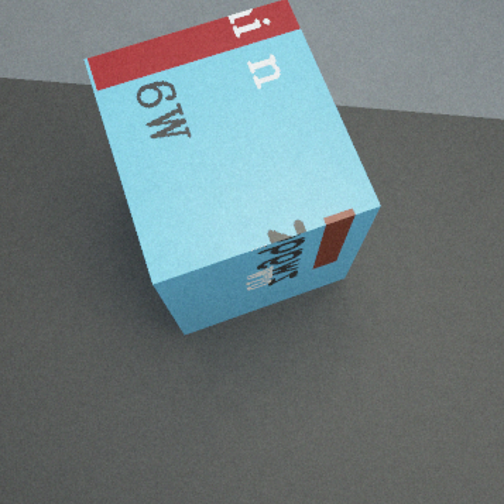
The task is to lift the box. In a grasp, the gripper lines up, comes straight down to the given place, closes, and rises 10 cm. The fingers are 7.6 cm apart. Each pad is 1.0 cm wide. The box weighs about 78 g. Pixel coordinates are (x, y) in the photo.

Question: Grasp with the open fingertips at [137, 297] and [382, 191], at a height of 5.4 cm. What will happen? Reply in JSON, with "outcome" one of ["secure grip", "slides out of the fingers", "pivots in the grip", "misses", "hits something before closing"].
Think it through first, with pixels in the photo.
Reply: Way in: clear.
The fingers overlap it by 2.2 cm from their tips.
Width at the pads: 6.0 cm
Once gripped, the pads press on it head-on.
Weight: about 78 g
Center of mass: [230, 182], 2.8 cm horizontally from the middle of where it's gripped
The pads can hold that.
Answer: {"outcome": "secure grip"}
